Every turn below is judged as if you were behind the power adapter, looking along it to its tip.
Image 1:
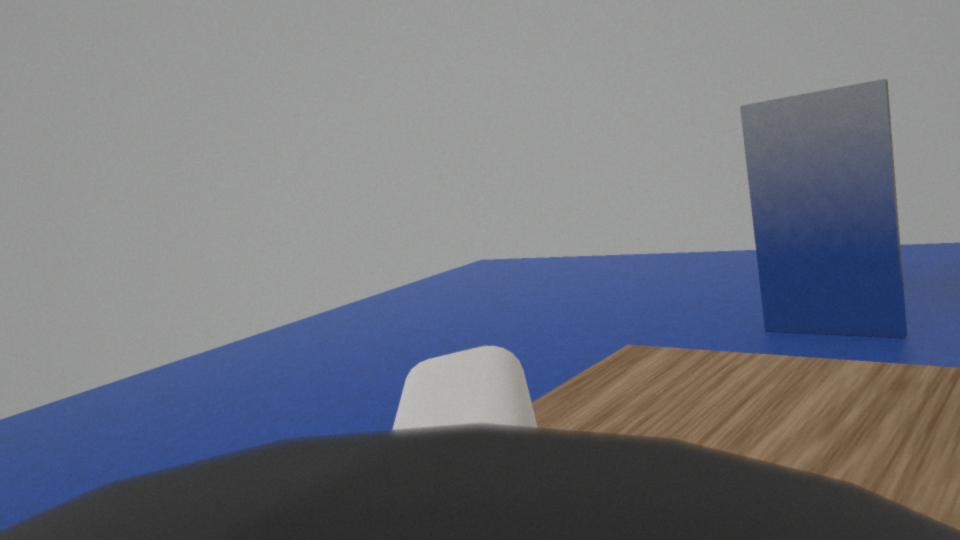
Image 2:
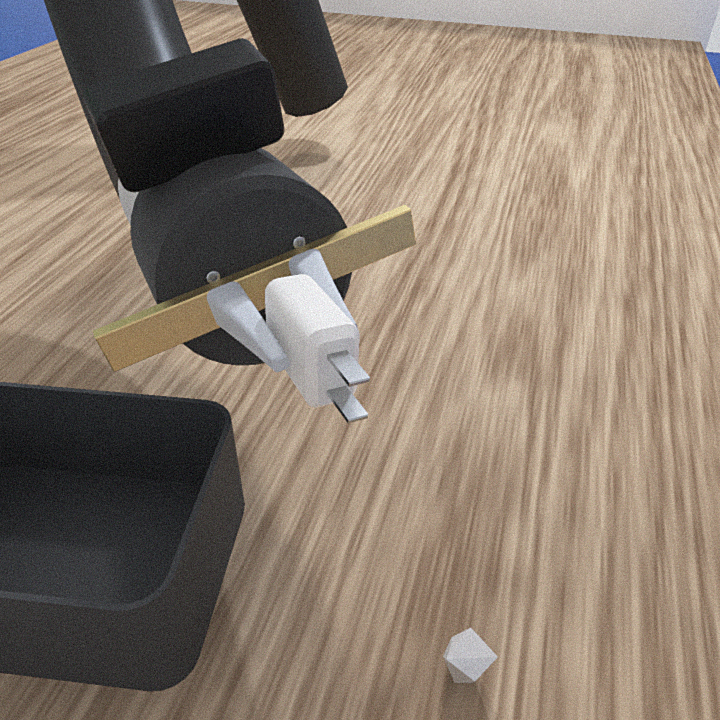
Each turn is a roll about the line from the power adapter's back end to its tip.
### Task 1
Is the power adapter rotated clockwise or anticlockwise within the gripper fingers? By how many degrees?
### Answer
Anticlockwise, 14°
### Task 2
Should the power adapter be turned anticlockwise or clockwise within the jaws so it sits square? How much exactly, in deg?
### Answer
Clockwise, 14°
